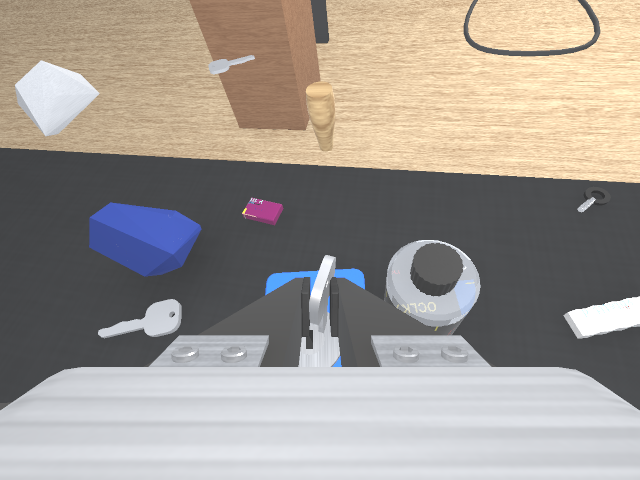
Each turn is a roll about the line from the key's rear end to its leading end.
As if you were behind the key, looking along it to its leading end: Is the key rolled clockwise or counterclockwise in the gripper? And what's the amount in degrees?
clockwise, 17.2 degrees
